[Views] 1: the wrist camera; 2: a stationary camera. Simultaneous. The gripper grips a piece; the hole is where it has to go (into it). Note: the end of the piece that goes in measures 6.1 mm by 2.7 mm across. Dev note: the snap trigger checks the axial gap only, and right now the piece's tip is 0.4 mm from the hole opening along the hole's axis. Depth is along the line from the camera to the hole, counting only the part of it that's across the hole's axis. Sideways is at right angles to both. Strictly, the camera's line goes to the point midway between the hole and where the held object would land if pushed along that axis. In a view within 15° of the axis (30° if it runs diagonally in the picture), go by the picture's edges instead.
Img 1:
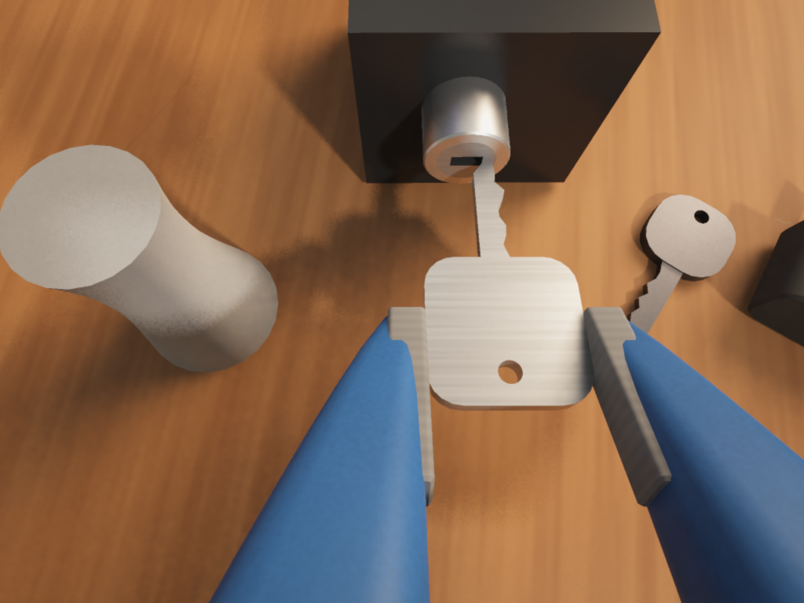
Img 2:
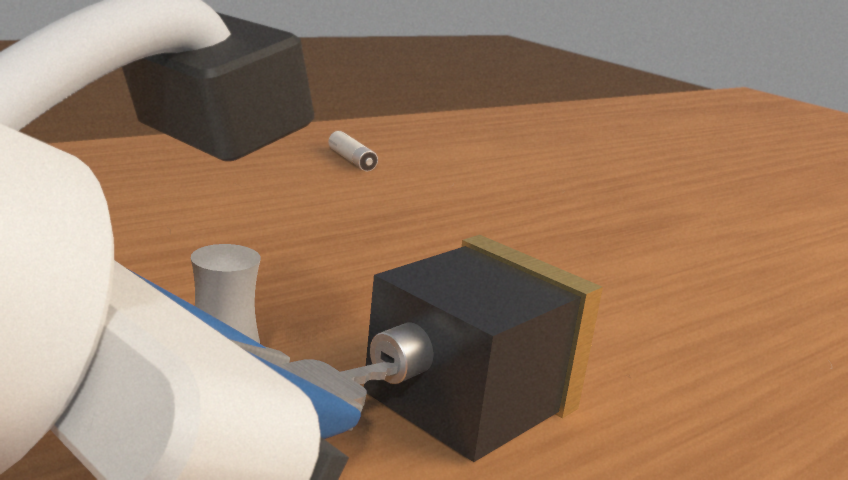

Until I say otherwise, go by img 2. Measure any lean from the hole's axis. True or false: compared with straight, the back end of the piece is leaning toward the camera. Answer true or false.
true
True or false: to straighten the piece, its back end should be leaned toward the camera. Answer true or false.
false
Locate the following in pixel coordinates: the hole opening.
(387, 358)
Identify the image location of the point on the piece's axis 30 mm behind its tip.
(325, 384)
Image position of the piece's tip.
(395, 368)
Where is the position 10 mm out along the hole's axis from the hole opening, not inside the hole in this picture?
(365, 368)
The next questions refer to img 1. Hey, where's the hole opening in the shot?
(466, 161)
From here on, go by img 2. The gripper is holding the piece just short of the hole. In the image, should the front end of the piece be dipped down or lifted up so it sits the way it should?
up
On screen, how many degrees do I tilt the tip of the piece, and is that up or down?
7.2°, up
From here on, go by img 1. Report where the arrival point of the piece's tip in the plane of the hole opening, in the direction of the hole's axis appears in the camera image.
(486, 165)
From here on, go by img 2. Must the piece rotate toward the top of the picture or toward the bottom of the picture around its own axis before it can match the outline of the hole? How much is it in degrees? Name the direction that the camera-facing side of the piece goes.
down, 0.4 degrees
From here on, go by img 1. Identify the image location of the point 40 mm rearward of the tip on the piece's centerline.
(505, 350)
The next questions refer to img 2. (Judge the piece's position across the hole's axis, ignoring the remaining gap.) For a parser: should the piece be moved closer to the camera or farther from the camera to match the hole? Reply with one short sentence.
It should be moved farther from the camera.
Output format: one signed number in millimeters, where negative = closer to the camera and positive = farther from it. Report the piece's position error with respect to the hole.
-2.4
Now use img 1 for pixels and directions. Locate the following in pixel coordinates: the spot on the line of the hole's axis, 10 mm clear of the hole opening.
(468, 205)
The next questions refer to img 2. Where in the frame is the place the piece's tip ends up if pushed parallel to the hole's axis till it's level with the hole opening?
(396, 367)
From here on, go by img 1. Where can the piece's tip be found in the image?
(486, 166)
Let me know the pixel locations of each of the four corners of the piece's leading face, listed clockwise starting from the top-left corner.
(482, 161), (491, 161), (489, 171), (480, 171)
